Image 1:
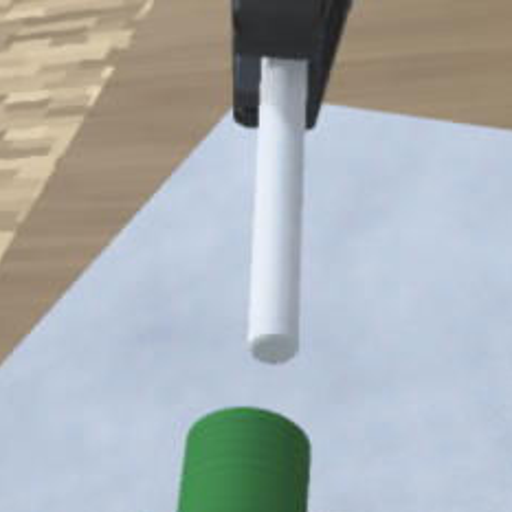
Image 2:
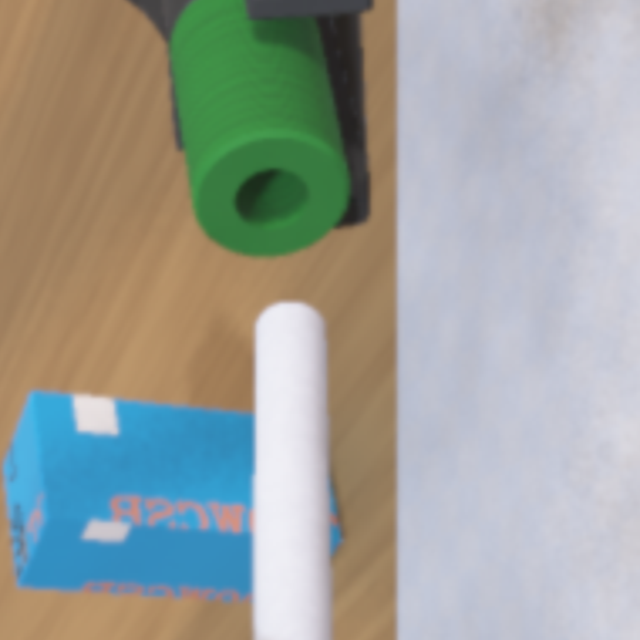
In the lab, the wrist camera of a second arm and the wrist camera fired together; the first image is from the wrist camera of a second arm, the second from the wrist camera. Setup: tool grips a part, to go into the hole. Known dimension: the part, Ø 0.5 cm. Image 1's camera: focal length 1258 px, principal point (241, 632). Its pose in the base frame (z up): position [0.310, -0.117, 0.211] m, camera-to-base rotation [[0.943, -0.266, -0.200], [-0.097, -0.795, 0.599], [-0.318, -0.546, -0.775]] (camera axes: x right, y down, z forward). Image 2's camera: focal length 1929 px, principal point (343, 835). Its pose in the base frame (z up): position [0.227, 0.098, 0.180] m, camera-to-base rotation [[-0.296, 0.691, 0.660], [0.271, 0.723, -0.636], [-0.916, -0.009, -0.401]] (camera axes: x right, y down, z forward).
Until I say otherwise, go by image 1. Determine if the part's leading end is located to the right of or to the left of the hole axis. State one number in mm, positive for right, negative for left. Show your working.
Tip at (272, 352), hole at (248, 444)
Gap along the axis ≈ 11.7 mm
Pushed straight in, it lands at (264, 445)
Its miss has a component of 15.6 px right
Scale that way ≈ 10.47 px/mm
Offset = 15.6 / 10.47 = 1.5 mm
Answer: 1.5
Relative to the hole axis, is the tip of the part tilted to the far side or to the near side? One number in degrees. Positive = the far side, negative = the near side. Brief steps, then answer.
Tip at (272, 352)
30 mm back along its center line: (282, 122)
If it were straight, that would be at (291, 148)
The difference has a component of 26.9 px to the near side
At about 7.57 px/mm, that's 26.9 / 7.57 = 3.6 mm
Its tail end leans asin(3.6 / 30) = 7° that way, so its tip points to the far side
Answer: 7
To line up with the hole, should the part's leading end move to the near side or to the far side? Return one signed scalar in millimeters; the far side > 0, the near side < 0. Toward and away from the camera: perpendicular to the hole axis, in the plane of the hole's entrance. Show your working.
Image 1: tip at (272, 352), hole at (248, 444)
Image 2: tip at (290, 325), hole at (271, 199)
Let g be the gap along the axis, d the offset away from image 1's camera, and s the offset to the right in image 1
s ≈ 1.5 mm
In image 1 it looks 9.3 mm out along the axis: 0.79 g - 0.61 d = 9.3
In image 2 it looks -0.2 mm across the axis (right is positive): 1.0 d - 0.08 s = -0.2
Solving: g = 11.7 mm, d = -0.1 mm
Answer: 0.1
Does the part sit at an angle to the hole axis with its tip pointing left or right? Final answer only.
right
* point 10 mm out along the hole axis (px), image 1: (256, 364)
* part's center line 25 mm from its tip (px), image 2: (292, 589)
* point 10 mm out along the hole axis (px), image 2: (288, 293)
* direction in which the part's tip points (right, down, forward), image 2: [-0.02, -0.84, 0.55]
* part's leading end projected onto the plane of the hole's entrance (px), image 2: (271, 215)
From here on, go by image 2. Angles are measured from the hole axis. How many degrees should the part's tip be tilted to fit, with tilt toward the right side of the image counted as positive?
-7°
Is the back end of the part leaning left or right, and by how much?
Left, 7°
